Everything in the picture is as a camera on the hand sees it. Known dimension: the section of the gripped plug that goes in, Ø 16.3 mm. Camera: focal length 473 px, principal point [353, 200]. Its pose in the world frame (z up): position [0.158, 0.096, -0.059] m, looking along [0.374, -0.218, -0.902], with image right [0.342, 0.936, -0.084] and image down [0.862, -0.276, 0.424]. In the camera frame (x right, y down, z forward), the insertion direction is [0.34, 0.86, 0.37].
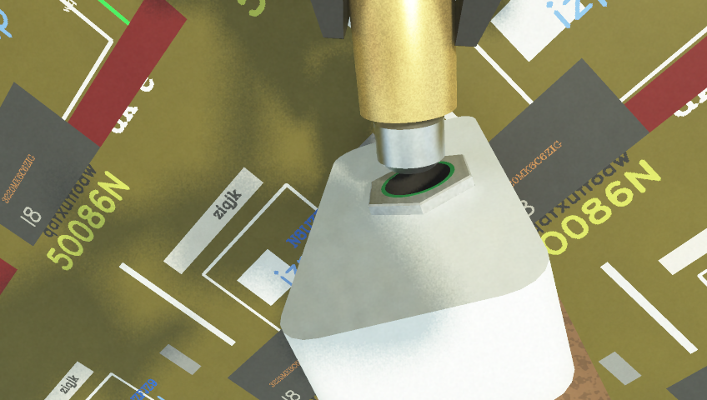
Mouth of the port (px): [417, 178]
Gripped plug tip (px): [411, 164]
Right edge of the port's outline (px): [449, 167]
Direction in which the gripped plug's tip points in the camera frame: [0.11, 0.89, 0.44]
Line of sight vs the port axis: 68°
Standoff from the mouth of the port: 4.9 mm
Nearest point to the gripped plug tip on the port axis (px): [411, 161]
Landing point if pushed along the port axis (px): [417, 182]
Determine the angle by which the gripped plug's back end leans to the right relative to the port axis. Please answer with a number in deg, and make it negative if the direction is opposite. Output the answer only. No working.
14
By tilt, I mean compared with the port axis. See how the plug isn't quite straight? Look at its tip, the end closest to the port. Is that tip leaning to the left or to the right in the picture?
Left
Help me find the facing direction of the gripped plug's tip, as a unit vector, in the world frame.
[0.97, -0.24, -0.03]
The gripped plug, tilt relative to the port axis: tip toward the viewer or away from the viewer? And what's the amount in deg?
3° away
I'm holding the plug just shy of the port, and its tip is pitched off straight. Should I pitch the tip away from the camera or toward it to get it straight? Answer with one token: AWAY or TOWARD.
TOWARD
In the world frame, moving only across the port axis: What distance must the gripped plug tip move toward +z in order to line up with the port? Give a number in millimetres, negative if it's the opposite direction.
-2.3
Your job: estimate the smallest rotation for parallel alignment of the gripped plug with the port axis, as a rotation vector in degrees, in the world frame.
[0, -1, 14]
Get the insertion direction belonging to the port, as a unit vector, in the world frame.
[1.00, 0.00, 0.00]
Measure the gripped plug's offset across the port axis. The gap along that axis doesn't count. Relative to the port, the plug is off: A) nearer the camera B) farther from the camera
A
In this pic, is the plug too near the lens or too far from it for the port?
Too near
